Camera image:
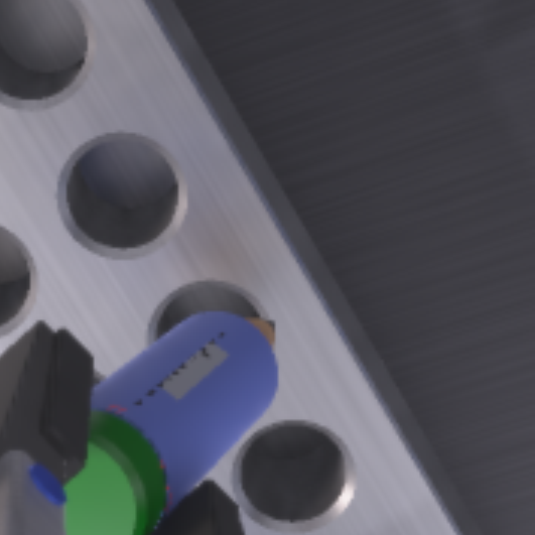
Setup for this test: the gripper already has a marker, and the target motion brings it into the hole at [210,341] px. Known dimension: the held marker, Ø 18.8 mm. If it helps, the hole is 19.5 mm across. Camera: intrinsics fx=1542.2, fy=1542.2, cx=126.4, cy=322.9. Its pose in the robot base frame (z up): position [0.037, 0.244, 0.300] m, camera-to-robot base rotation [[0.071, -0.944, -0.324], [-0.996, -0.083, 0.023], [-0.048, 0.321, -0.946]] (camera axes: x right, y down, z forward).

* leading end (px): (270, 325)
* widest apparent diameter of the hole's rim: 110 px
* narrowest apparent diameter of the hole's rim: 103 px
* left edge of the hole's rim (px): (155, 344)
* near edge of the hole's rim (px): (206, 288)
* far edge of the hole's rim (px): (213, 392)
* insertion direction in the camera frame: [0.05, -0.32, 0.95]
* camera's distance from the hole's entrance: 27.3 cm
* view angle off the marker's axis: 22°
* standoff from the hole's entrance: 9 mm
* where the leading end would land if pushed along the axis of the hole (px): (268, 309)
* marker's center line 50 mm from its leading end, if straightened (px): (284, 440)
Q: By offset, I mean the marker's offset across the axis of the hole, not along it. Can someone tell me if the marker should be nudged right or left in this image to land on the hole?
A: It should be nudged left.
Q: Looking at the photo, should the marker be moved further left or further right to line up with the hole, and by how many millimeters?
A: Further left, 11 mm
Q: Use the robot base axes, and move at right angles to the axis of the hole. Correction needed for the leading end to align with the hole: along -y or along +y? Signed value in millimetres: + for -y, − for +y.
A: -10
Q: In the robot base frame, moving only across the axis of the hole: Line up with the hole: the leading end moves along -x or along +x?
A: -x
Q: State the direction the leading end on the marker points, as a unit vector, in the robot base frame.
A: [-0.03, -0.32, -0.95]
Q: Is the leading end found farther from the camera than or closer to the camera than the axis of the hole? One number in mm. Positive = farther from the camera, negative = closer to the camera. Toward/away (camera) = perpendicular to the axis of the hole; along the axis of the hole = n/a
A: -5
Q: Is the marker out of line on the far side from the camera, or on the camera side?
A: On the camera side, 5 mm.
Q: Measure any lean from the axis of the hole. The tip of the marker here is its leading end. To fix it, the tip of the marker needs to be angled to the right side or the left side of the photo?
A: It needs to be angled to the left side.
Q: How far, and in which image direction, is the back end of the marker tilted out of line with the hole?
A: 18° to the left
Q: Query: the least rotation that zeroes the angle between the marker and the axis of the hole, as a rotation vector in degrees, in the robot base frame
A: [19, -2, 0]
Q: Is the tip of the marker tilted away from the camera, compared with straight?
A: Yes
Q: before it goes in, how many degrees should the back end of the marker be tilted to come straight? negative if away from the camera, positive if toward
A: -5°
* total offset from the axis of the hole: 12 mm
